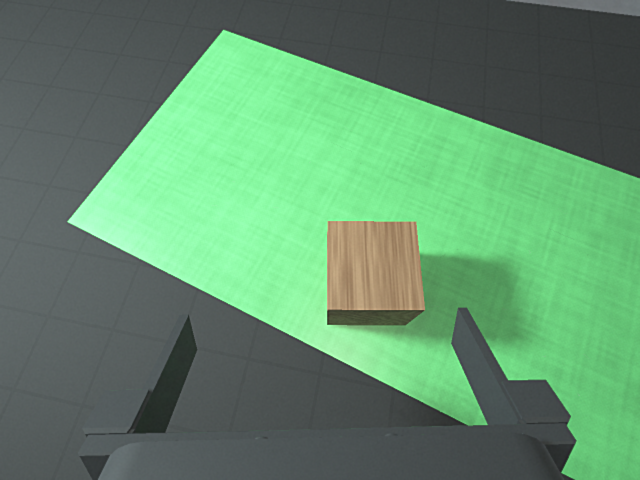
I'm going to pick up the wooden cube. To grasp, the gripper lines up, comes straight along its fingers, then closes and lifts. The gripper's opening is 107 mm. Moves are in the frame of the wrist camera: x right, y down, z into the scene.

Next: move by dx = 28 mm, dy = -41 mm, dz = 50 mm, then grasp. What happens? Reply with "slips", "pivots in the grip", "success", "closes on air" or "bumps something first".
success

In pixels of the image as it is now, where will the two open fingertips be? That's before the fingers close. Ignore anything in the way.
[275, 233] and [471, 228]

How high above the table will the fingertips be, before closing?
51 mm
